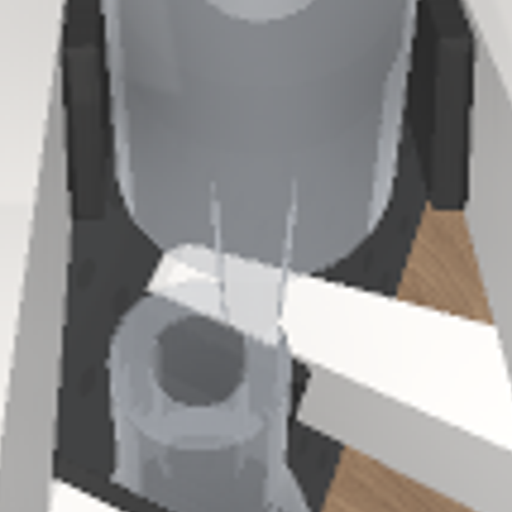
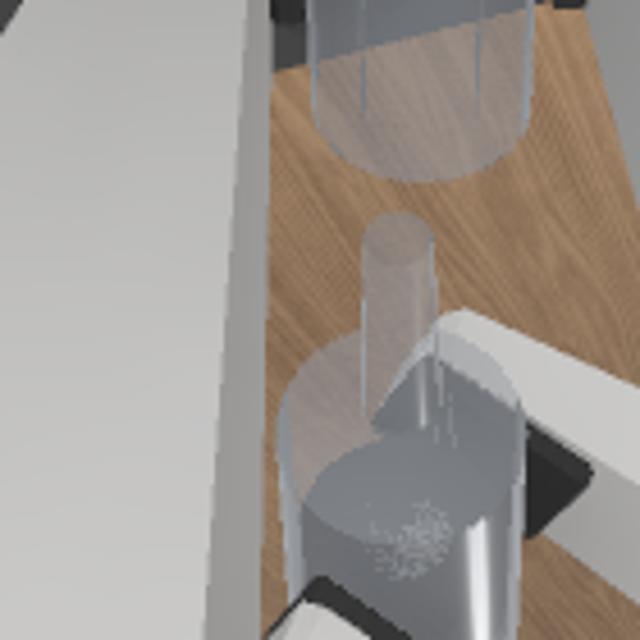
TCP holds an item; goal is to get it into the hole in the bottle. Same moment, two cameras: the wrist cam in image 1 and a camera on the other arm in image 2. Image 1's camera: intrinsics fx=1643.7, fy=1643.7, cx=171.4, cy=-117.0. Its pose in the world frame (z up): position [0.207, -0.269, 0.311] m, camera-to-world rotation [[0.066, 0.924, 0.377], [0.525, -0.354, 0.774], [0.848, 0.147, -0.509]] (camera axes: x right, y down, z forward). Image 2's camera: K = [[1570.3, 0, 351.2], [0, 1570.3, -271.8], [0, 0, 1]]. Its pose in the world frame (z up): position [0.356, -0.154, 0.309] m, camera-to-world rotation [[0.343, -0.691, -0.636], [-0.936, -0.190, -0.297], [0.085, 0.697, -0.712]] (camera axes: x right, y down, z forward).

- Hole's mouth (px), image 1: [199, 359]
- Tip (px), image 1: [251, 305]
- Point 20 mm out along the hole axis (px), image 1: [197, 209]
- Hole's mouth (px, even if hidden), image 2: [421, 106]
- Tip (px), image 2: [398, 238]
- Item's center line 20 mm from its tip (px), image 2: [401, 449]
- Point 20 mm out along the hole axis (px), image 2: [422, 332]
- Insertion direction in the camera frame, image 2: [-0.03, -0.87, -0.50]
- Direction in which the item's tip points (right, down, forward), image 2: [-0.02, -0.87, -0.50]
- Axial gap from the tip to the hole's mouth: 8 mm
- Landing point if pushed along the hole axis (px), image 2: [397, 145]
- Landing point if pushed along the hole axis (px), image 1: [250, 357]
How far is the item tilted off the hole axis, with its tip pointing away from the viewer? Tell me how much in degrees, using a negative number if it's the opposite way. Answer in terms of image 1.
0
